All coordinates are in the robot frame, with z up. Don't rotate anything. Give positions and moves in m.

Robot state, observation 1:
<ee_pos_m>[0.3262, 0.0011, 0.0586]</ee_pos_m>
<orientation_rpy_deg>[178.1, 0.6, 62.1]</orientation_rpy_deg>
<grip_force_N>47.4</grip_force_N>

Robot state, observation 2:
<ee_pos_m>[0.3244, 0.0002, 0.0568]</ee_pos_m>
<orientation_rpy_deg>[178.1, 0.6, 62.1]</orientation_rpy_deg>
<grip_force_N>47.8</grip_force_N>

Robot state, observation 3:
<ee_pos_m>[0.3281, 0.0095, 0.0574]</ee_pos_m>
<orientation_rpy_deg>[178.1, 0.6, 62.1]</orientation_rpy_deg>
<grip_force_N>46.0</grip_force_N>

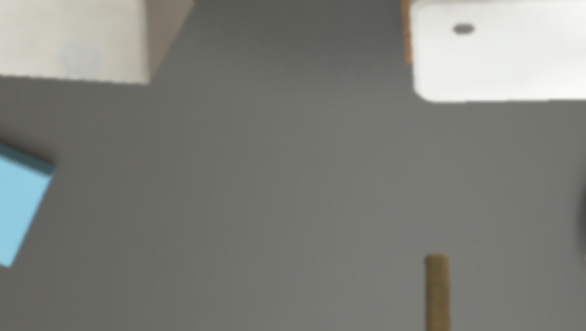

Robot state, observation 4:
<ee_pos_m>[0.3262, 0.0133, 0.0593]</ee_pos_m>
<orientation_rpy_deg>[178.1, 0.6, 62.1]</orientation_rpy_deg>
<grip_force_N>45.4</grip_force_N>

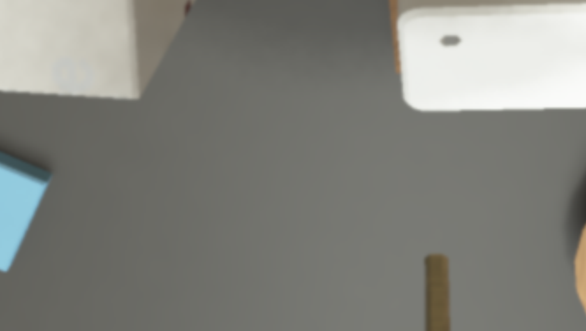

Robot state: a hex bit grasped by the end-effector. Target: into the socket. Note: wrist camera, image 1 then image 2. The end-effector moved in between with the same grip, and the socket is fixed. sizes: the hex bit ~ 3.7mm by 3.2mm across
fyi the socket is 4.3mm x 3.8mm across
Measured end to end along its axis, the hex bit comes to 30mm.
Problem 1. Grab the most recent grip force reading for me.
45.4 N
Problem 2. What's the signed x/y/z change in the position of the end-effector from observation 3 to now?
[-0.0019, 0.0038, 0.0019]
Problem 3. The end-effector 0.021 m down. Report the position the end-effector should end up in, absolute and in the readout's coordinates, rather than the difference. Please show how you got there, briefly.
Now at [0.3262, 0.0133, 0.0593]
Move by [0.0000, 0.0000, -0.0210]
x: 0.3262 + 0.0000 = 0.3262
y: 0.0133 + 0.0000 = 0.0133
z: 0.0593 - 0.0210 = 0.0383
Answer: [0.3262, 0.0133, 0.0383]
